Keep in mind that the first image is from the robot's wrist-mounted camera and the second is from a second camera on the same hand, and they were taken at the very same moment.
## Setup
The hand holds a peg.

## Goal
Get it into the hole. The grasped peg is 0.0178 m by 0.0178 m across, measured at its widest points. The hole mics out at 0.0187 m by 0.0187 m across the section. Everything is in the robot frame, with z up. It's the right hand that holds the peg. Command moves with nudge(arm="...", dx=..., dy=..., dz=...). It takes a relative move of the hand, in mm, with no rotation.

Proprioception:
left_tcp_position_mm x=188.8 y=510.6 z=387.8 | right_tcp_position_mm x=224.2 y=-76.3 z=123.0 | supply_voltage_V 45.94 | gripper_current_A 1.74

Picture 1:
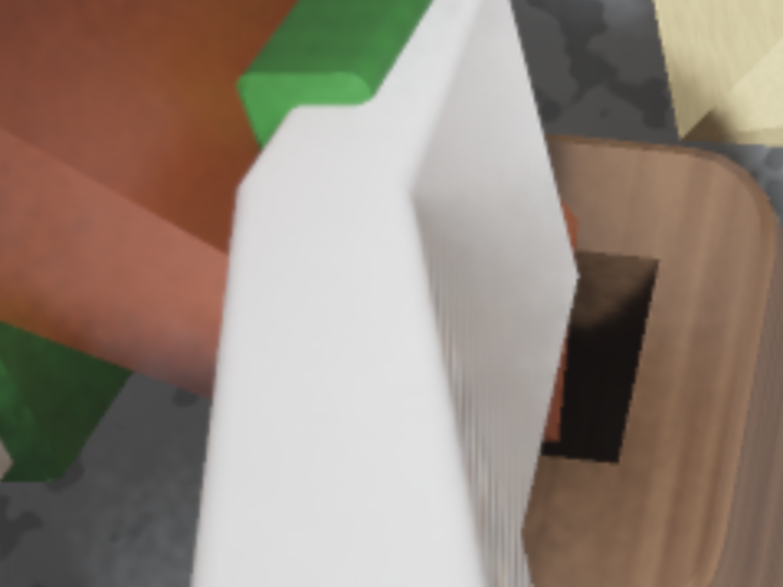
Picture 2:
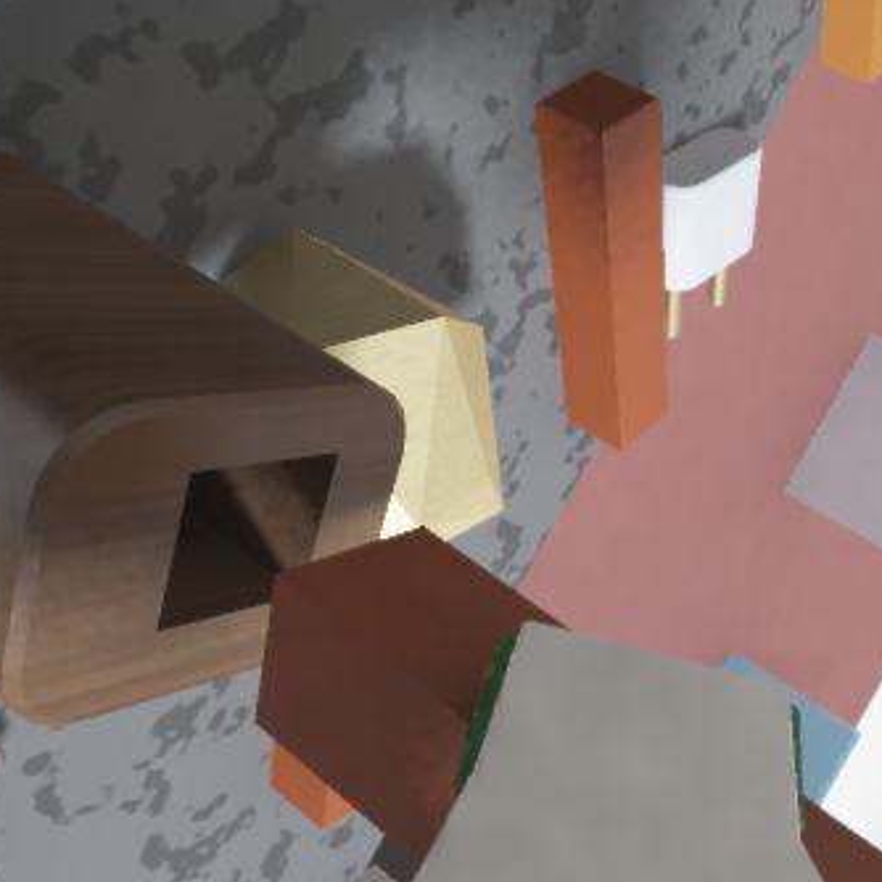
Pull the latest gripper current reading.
1.74 A

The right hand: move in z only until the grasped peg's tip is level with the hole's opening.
nudge(arm="right", dx=0.0, dy=0.0, dz=-16.4)
